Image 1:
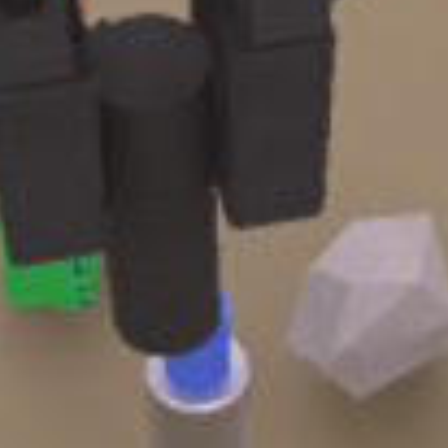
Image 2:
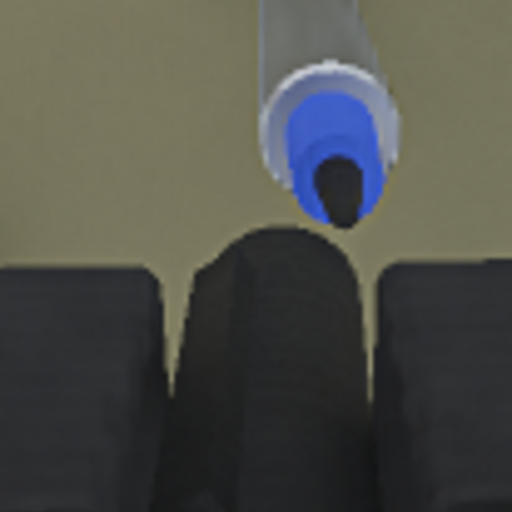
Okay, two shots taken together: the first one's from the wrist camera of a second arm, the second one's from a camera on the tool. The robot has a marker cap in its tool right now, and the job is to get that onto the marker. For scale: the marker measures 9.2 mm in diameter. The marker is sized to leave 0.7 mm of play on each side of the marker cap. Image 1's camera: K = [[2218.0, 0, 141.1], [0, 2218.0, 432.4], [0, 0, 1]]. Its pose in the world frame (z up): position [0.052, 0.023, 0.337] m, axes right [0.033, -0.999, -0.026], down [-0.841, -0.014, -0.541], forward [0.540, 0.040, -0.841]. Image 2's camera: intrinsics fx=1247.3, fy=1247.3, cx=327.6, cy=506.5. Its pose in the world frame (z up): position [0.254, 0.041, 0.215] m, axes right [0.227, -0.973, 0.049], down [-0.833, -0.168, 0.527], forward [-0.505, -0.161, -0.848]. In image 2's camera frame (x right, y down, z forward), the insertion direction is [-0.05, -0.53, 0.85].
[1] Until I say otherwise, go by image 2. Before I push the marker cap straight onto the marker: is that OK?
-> Not yet. Move the marker cap 6.0 mm right and 6.9 mm to the near side. Then push it straight on.
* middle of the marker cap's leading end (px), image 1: (166, 313)
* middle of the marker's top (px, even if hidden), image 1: (196, 261)
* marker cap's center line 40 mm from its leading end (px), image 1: (150, 103)
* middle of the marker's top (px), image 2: (344, 214)
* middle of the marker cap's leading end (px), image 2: (282, 299)
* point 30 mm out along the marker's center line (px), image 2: (372, 368)
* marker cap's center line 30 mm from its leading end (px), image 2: (276, 478)
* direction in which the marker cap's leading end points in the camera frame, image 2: [-0.02, -0.54, 0.84]
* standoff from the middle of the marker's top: 0.4 mm
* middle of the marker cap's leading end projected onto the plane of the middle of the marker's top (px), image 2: (282, 298)
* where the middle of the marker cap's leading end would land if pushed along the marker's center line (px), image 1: (166, 315)
